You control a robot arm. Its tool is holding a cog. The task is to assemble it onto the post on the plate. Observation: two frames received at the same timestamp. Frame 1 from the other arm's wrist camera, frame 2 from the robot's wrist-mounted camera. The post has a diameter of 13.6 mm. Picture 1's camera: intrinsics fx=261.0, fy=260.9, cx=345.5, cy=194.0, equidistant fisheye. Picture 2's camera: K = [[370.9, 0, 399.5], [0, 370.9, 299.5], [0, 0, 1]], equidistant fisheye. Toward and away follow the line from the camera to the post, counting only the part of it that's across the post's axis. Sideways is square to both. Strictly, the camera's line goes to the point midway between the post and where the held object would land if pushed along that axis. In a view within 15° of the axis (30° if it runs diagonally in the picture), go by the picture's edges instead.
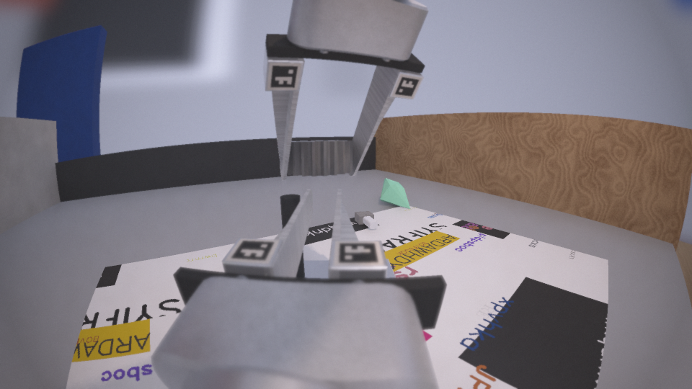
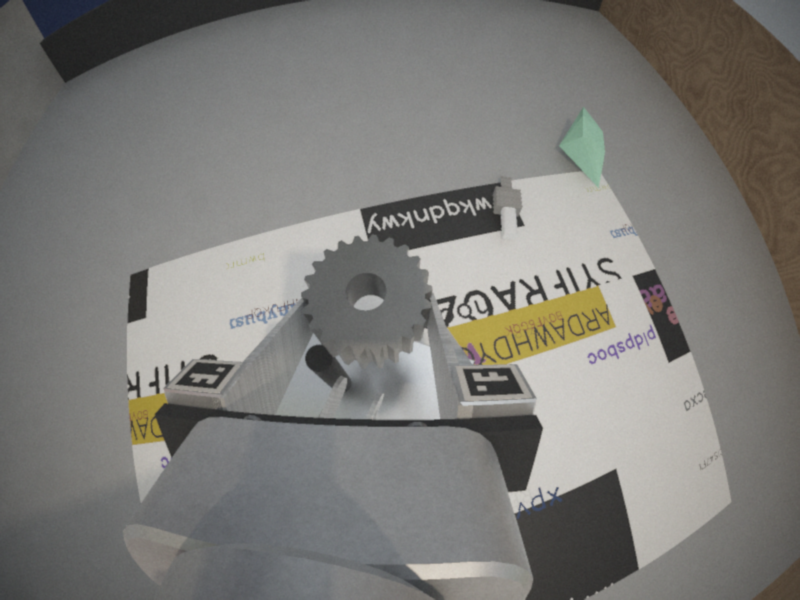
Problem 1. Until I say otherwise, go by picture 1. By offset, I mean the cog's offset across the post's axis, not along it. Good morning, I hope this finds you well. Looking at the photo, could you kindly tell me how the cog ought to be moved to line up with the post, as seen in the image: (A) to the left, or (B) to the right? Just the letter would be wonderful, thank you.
A
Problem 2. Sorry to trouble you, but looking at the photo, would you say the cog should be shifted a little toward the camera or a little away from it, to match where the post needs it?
toward
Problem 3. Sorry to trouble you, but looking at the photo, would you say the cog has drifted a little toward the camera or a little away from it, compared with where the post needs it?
away
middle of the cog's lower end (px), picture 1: [318, 171]
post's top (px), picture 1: [290, 196]
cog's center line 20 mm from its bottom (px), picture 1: [317, 144]
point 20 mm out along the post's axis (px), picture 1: [288, 166]
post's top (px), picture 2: [318, 357]
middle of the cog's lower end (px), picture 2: [370, 311]
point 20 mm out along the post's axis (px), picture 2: [309, 346]
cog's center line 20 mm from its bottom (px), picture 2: [366, 294]
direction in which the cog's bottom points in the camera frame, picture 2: [0.00, 0.38, 0.92]
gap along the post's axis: 13.3 mm
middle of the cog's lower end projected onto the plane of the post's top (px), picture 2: [372, 321]
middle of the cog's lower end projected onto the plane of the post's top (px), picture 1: [318, 188]
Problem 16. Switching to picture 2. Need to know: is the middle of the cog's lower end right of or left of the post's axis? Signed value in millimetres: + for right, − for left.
31.0
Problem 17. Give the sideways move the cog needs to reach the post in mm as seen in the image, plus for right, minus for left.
-31.0 mm
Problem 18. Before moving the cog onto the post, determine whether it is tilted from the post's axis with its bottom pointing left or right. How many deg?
0.0 degrees
